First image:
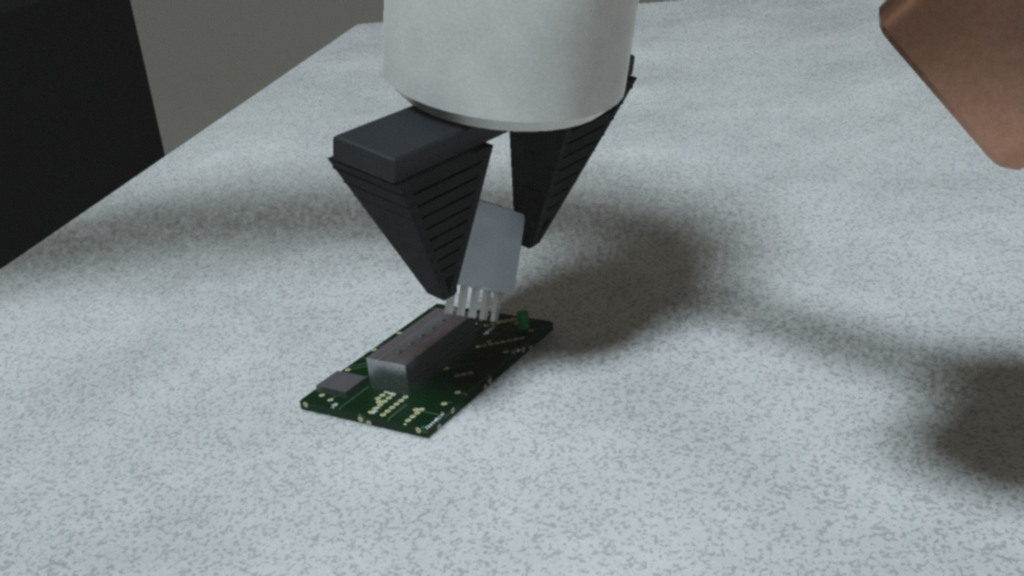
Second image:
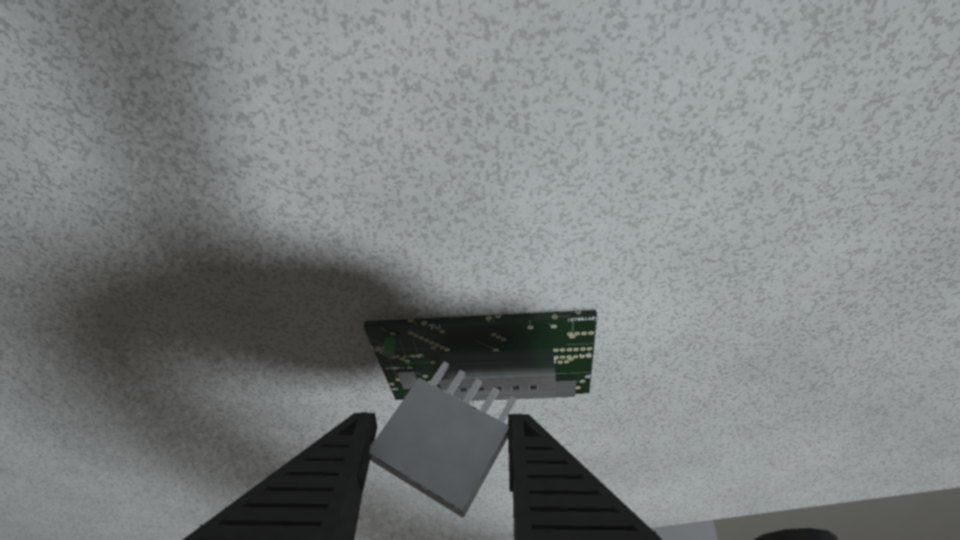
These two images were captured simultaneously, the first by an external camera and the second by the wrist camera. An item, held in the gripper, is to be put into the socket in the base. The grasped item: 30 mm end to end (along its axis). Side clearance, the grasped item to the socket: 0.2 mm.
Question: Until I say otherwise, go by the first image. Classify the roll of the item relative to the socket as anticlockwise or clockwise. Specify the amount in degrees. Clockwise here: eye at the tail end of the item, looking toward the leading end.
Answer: Clockwise, 5°
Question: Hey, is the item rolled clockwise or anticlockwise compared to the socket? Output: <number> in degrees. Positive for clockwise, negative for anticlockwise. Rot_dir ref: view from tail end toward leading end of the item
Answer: 5
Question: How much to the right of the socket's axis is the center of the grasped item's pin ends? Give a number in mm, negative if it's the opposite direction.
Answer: 13.7
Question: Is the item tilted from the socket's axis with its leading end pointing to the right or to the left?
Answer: Left
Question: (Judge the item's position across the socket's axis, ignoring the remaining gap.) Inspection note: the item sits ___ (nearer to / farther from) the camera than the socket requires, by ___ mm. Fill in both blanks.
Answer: Nearer to, 5.3 mm
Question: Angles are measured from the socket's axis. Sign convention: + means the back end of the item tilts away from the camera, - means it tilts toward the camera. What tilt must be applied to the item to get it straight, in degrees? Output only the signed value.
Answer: -25
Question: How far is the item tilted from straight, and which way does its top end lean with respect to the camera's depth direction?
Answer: 25 degrees, top end away from the camera
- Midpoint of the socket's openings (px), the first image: [421, 335]
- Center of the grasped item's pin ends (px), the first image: [471, 317]
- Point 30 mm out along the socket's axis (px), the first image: [407, 230]
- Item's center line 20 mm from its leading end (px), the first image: [482, 242]
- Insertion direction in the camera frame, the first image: [0.09, 0.92, 0.39]
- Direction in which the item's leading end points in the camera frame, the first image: [-0.15, 0.99, -0.05]
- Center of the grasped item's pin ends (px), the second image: [479, 380]
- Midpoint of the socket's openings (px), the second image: [498, 389]
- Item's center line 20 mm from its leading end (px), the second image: [437, 446]
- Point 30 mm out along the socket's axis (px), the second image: [498, 496]
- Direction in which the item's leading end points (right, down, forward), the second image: [0.50, -0.68, 0.53]
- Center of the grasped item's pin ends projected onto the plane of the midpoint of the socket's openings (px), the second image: [479, 362]
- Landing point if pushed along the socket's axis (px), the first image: [473, 336]
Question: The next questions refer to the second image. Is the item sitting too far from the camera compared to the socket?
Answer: No
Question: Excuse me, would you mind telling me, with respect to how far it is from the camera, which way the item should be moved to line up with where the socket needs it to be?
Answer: Farther from the camera
